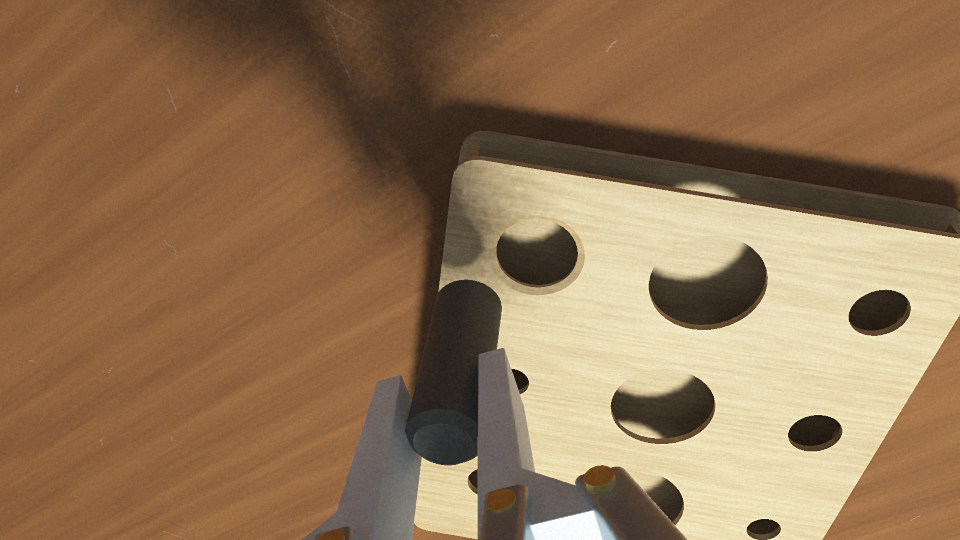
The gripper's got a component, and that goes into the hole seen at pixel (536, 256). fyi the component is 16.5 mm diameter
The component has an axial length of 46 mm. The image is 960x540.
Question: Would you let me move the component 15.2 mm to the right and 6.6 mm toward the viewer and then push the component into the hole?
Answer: No. Swing the component's rear end 2° toward the viewer, pivoting on its tip. Then make that move, and slide it straight in.
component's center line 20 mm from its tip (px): [459, 356]
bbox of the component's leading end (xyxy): [444, 281, 494, 320]
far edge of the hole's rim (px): [531, 289]
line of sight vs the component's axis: 39°
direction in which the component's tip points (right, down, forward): [0.10, -0.59, 0.80]
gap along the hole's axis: 14.3 mm
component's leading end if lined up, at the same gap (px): [533, 288]
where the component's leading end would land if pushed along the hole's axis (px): [475, 269]
